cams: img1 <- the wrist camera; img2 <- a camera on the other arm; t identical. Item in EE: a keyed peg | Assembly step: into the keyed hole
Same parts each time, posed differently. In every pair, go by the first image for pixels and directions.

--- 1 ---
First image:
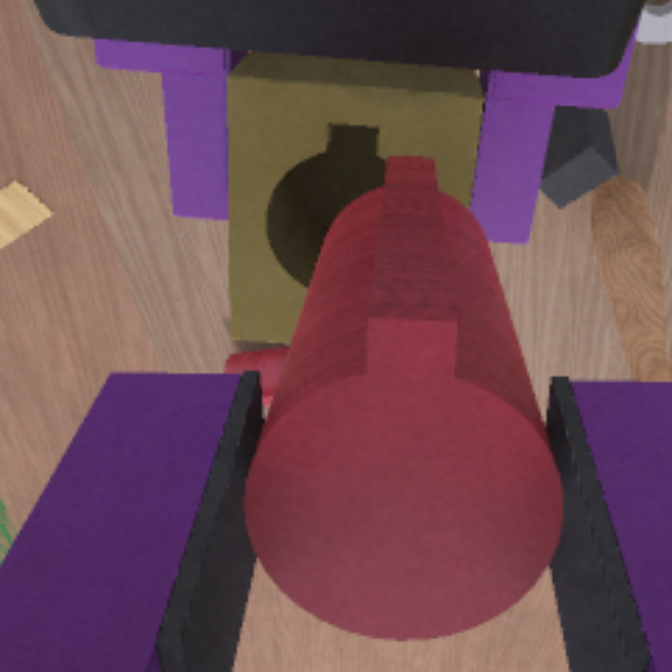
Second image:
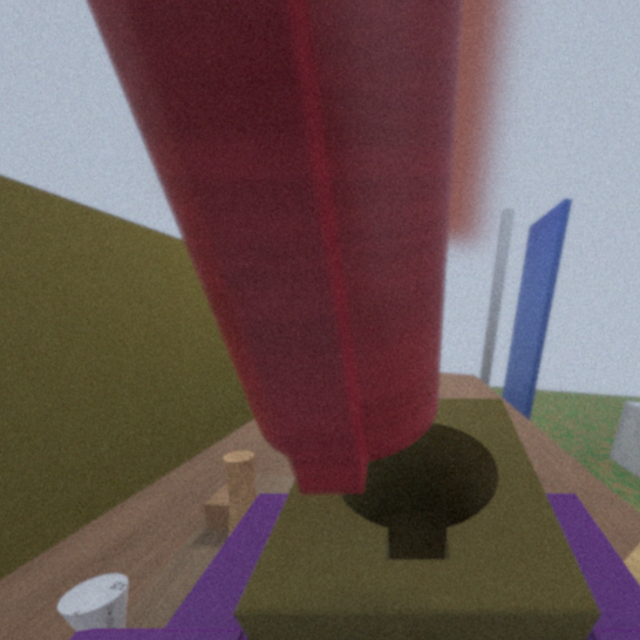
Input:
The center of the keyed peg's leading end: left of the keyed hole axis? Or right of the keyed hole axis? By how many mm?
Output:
Right, 10 mm
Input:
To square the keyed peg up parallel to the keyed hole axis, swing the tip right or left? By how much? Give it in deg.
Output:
Left, 1°
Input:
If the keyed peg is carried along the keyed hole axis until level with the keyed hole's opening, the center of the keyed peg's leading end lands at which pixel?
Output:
(406, 232)

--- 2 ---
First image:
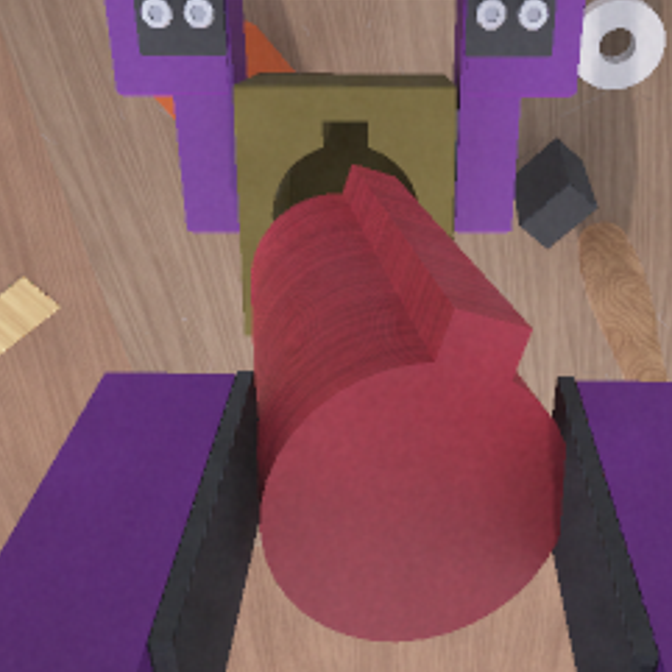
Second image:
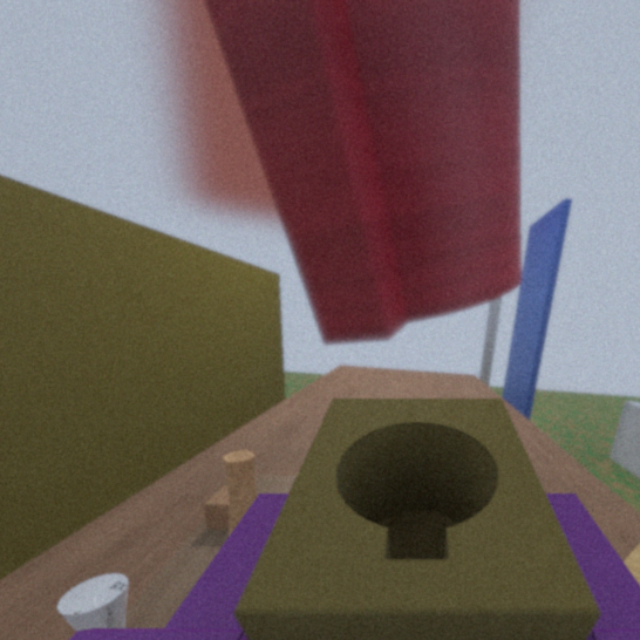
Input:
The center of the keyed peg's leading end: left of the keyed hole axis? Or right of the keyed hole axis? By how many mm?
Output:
0 mm
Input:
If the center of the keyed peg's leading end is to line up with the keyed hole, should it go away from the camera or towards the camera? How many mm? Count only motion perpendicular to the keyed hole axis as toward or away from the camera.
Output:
Towards, 2 mm
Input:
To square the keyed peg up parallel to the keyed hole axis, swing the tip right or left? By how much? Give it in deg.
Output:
Right, 10°
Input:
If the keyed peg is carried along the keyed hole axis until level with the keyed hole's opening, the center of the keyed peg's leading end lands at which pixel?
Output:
(346, 227)

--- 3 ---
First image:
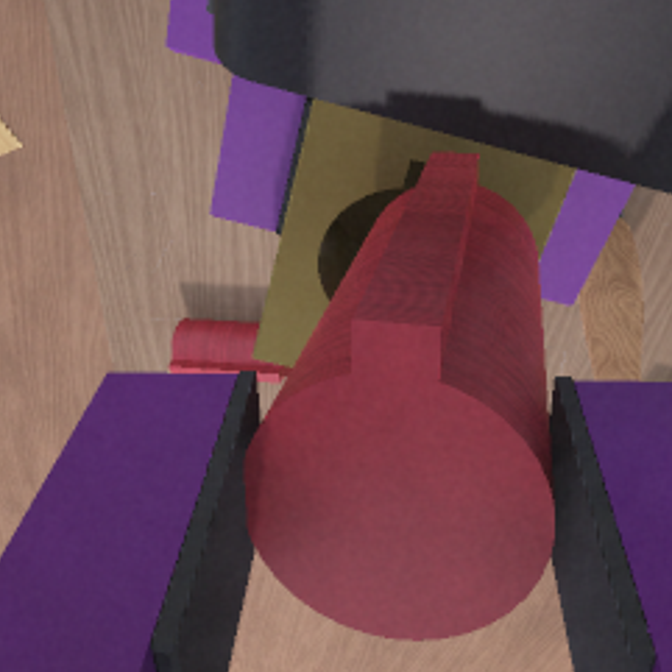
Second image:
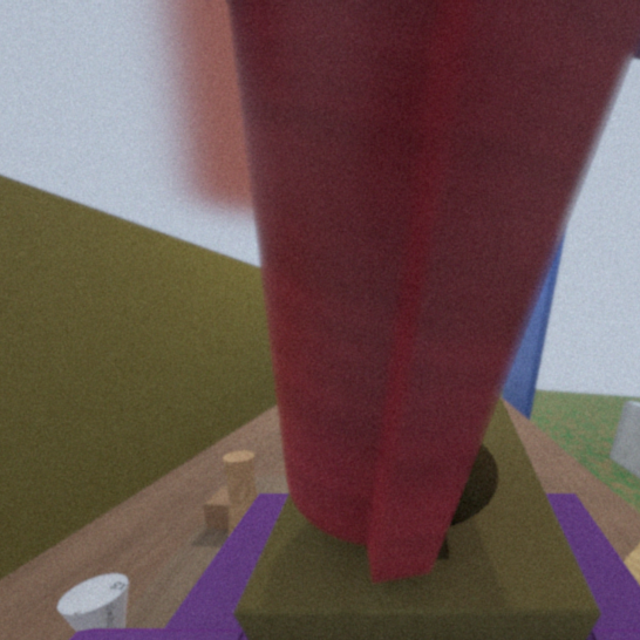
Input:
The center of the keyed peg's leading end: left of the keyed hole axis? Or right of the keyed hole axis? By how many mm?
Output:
Right, 8 mm
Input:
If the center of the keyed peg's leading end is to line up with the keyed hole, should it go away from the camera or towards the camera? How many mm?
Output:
Away, 3 mm
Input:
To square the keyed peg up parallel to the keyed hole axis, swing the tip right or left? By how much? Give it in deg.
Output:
Left, 7°
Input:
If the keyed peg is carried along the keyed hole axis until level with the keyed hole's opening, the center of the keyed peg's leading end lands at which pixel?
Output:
(449, 252)

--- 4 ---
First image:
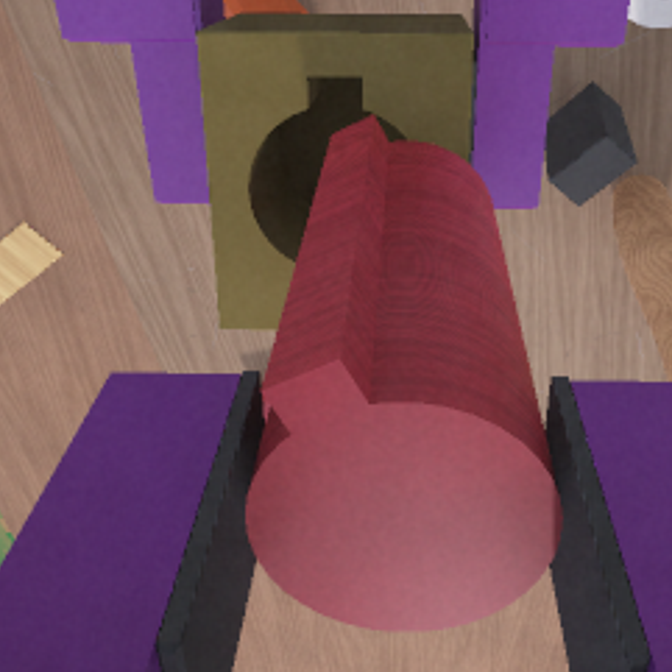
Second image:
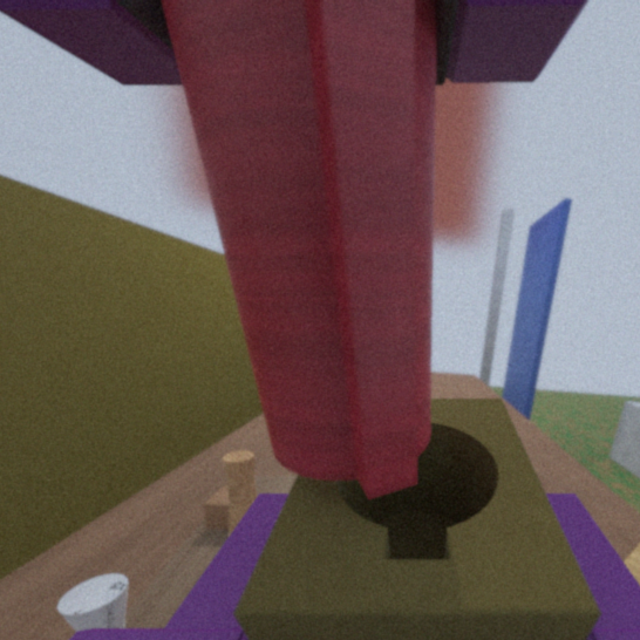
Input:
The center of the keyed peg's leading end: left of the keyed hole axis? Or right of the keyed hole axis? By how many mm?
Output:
Right, 12 mm
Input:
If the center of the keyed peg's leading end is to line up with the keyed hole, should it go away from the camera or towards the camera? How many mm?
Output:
Towards, 1 mm
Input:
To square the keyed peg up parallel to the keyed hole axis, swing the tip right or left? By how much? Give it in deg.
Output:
Right, 1°
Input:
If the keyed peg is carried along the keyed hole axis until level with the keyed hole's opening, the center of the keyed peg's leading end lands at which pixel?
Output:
(407, 212)

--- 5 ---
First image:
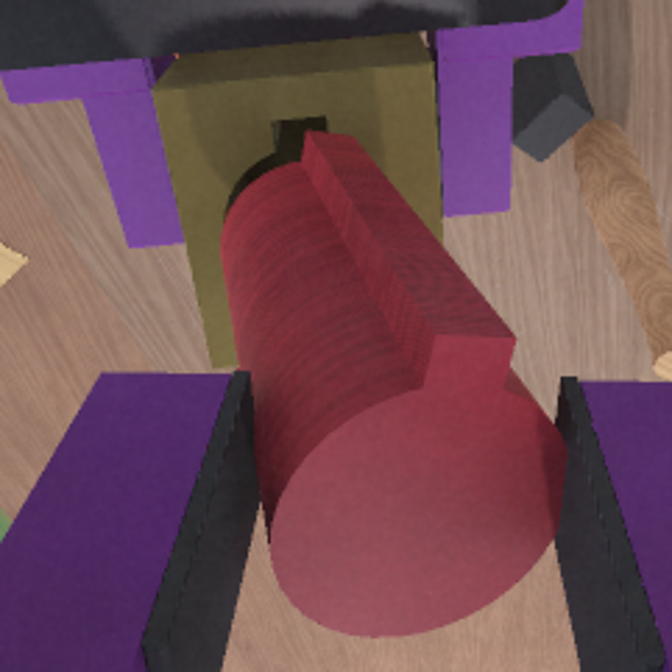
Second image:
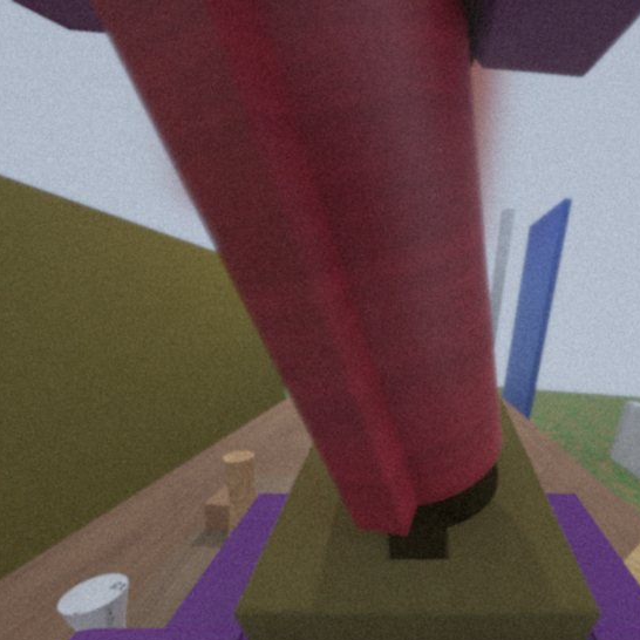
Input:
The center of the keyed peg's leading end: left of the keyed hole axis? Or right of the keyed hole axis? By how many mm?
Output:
0 mm
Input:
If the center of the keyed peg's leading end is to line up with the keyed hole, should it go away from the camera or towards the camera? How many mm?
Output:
0 mm
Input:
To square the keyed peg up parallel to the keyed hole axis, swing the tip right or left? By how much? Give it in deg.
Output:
Right, 12°
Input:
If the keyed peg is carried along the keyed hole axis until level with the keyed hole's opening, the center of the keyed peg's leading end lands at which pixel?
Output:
(310, 229)
